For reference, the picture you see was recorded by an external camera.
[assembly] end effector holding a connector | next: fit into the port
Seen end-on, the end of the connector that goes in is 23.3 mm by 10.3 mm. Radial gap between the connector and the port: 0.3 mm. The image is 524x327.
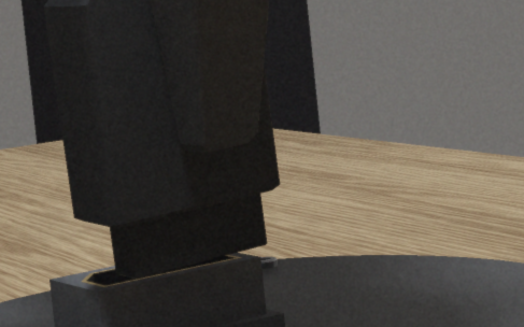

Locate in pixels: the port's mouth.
(155, 268)

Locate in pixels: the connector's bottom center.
(185, 257)

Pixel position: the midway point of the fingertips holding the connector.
(179, 144)

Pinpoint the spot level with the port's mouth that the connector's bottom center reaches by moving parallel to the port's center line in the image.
(188, 280)

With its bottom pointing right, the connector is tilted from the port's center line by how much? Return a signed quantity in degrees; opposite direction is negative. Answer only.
1.8

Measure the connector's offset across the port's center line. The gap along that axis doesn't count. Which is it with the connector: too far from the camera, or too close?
Too close to the camera, 13 mm.

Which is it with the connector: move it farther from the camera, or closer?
Move it farther from the camera, 13 mm.

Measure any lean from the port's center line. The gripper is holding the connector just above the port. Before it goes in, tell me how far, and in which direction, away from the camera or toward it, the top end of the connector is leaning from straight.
2.1 degrees, toward the camera
